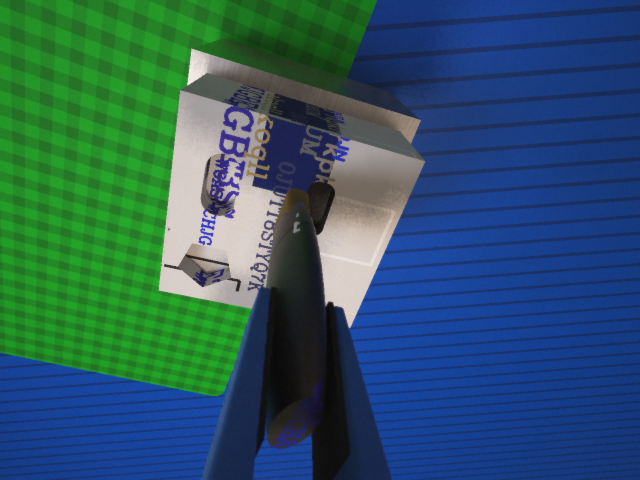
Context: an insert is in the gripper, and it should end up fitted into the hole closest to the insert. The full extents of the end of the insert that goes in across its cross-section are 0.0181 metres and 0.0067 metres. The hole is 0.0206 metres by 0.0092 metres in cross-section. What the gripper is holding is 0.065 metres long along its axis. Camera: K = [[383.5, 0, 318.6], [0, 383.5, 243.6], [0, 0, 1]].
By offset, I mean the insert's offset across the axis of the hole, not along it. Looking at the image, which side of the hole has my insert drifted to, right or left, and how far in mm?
Left, 8.2 mm
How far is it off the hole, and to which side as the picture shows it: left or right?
8.2 mm to the left
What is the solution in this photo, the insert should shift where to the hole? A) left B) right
B
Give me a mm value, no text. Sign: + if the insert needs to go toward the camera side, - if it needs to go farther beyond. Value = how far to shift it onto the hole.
-5.6
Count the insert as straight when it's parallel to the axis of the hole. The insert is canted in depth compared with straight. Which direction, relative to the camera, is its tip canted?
Toward the camera
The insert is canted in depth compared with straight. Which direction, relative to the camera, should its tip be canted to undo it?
Away from the camera
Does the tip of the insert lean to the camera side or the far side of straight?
It leans to the camera side, by 8.9°.
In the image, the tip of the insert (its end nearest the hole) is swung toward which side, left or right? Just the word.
left
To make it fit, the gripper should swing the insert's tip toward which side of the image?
Right
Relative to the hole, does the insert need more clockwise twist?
No.
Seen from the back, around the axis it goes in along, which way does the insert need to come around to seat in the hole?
Counterclockwise
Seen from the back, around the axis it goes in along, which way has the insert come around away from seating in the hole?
Clockwise
